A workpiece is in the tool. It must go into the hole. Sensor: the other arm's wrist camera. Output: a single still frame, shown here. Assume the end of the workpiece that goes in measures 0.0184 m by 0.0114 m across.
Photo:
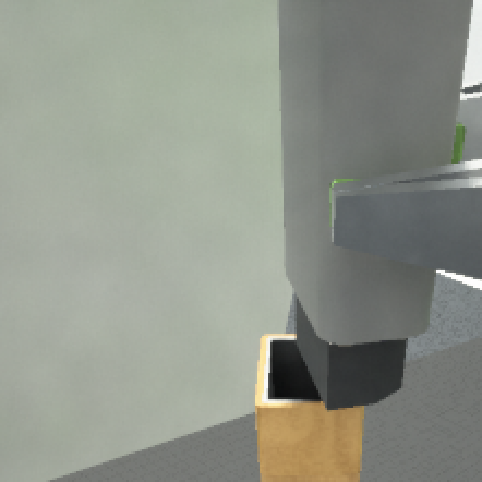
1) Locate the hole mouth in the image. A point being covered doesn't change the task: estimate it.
(308,367)
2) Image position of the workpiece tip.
(348,370)
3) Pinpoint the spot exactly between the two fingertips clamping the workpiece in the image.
(324,171)
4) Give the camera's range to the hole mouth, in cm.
9.7 cm
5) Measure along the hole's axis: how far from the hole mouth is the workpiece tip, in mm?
0.7 mm
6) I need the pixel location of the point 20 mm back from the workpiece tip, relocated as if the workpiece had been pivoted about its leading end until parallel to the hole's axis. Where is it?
(355,223)
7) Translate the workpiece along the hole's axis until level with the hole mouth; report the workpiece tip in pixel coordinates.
(348,375)
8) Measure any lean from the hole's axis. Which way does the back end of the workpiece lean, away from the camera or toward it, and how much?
Toward the camera, 3 degrees.
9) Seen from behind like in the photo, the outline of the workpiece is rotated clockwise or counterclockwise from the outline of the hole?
counterclockwise
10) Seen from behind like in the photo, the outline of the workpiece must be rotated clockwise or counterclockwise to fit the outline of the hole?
clockwise
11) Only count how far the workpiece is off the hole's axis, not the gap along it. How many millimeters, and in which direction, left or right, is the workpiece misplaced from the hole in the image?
5.8 mm, right
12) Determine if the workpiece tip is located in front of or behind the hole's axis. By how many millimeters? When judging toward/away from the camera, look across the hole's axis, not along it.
2.2 mm in front
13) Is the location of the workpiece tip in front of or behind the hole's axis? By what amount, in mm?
2.2 mm in front
